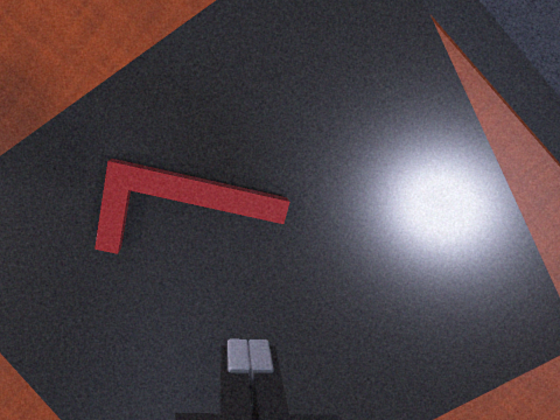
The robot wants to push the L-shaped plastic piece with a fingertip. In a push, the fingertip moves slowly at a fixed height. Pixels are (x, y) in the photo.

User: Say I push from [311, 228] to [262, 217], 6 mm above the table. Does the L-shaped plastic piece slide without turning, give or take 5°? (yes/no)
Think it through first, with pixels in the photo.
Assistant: In the photo, it goes mostly left.
The center of mass is at [174, 198].
The push's line passes through the center of mass.
Pushing left, through the center of mass, slides it with almost no turn.
Answer: yes
